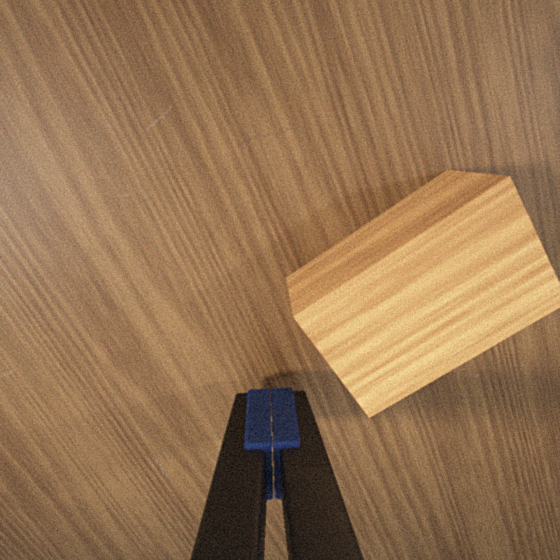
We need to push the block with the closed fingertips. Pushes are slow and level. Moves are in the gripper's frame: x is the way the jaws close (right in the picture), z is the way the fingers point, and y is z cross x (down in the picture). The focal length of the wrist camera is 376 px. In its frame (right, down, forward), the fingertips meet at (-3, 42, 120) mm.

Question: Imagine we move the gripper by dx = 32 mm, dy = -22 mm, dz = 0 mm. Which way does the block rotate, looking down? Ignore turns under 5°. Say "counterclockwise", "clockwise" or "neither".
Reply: counterclockwise

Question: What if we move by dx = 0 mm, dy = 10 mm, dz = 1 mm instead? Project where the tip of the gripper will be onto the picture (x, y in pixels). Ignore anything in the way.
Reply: (272, 435)

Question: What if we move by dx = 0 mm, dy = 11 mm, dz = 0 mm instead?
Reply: (272, 441)
